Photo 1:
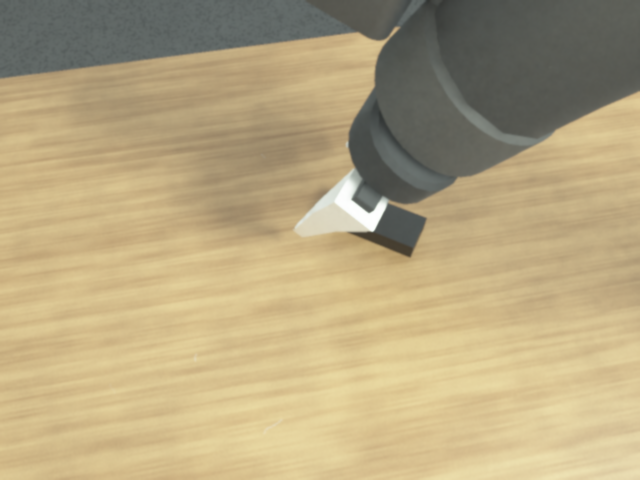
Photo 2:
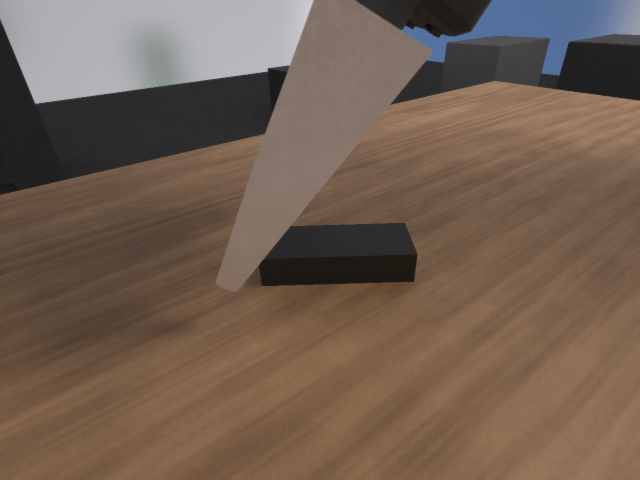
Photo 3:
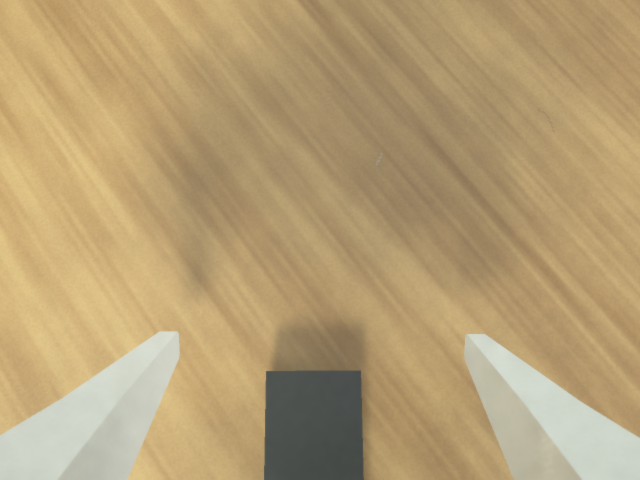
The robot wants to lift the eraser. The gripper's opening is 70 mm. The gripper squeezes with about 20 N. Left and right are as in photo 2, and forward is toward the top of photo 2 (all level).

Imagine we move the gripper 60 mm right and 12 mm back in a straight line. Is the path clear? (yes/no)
yes
